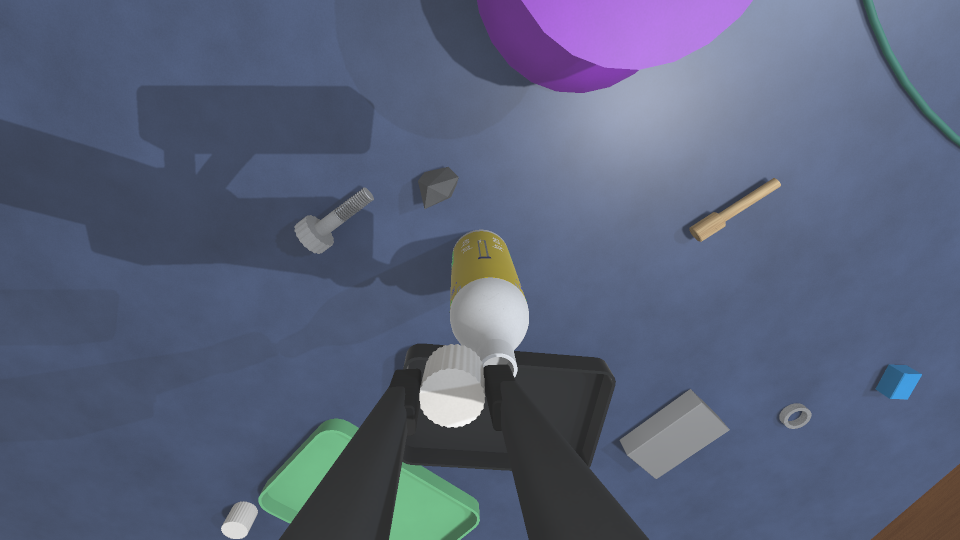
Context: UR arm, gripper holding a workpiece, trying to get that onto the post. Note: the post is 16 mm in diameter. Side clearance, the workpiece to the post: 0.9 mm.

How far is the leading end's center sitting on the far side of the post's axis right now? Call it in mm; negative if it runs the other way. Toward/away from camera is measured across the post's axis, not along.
-4.2
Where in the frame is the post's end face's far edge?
(498, 386)
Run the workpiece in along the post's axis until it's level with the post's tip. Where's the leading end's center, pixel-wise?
(454, 364)
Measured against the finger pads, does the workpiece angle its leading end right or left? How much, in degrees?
Right, 4°
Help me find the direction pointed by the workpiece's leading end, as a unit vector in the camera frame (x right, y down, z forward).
[0.00, -0.25, 0.97]
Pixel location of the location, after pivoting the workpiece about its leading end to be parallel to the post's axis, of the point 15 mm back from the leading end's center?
(454, 397)
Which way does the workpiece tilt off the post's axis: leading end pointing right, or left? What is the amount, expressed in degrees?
Right, 2°
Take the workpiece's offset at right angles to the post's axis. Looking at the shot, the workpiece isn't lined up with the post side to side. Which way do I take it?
Right
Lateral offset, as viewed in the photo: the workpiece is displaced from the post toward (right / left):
Left
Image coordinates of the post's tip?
(497, 370)
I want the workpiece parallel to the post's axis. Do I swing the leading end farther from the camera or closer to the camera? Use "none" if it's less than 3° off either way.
Closer
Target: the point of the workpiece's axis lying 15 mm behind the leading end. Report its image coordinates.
(452, 391)
